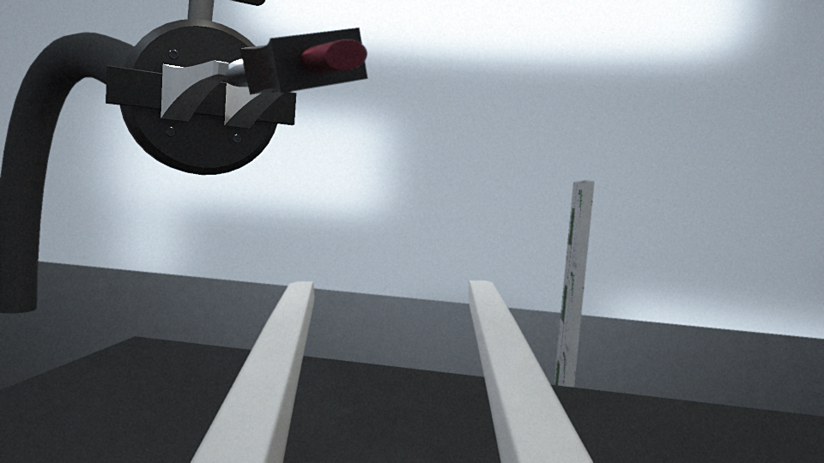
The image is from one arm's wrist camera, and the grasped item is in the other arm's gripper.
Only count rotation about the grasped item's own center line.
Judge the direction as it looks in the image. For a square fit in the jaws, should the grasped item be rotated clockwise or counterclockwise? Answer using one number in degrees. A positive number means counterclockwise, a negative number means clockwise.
-16.9
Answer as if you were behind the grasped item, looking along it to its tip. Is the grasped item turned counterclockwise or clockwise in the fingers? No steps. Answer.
clockwise
